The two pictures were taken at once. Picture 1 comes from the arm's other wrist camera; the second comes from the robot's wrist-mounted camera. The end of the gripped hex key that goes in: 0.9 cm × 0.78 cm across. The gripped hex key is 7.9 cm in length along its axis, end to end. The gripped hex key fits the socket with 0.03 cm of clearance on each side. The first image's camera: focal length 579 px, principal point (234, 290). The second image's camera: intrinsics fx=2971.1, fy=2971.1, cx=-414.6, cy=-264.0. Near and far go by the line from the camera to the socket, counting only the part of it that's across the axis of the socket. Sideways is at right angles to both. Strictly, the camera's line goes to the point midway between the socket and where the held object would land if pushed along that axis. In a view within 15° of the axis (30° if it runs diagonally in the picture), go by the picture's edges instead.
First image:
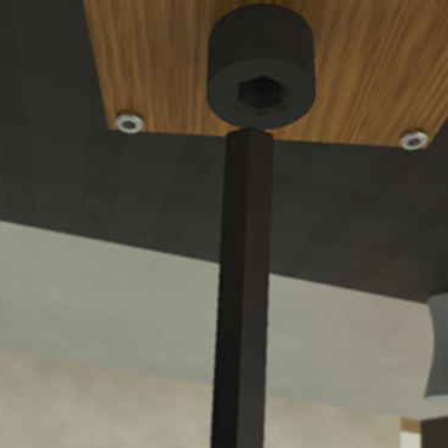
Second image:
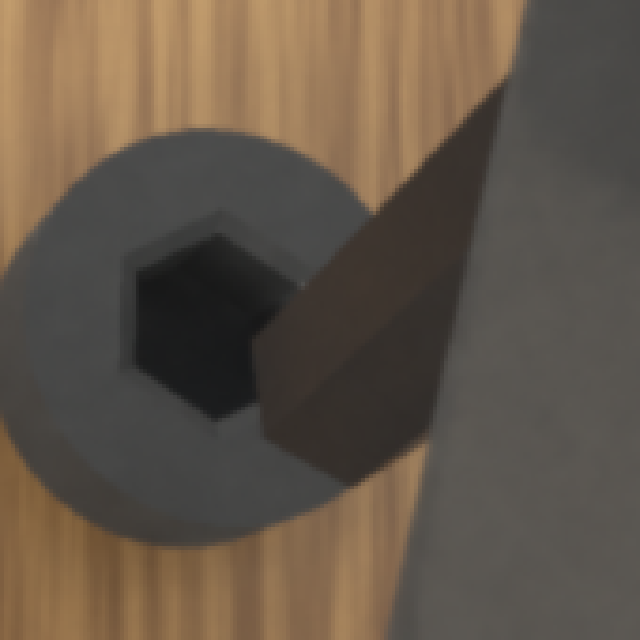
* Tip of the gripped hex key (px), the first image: (249, 137)
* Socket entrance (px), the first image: (260, 97)
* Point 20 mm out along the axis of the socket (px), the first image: (261, 193)
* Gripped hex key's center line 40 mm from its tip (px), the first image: (239, 378)
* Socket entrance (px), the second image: (221, 323)
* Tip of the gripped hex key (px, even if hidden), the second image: (337, 393)
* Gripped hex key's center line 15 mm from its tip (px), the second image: (440, 300)
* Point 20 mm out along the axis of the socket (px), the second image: (325, 250)
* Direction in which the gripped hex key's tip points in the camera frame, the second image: [-0.06, 0.45, 0.89]
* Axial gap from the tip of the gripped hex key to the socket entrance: 0.0124 m
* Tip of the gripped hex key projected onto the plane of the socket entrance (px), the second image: (271, 427)
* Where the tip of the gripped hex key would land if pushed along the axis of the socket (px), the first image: (250, 77)

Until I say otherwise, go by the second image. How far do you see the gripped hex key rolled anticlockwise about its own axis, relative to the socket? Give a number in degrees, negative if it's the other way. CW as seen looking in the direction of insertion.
+5

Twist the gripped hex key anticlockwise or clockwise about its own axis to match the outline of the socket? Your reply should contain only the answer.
Clockwise

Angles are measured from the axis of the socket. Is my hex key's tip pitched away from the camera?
No.

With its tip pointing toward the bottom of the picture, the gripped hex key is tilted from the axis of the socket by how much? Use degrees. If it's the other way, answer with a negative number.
+5

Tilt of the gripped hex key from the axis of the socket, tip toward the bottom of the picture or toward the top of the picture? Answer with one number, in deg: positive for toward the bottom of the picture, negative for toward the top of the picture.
+5

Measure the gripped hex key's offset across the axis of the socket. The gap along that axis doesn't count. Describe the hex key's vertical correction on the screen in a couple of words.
Move it up

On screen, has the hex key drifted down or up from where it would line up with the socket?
Down

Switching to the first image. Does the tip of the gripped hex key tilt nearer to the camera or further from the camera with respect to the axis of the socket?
Nearer

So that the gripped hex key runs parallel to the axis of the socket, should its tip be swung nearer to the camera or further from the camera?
Further
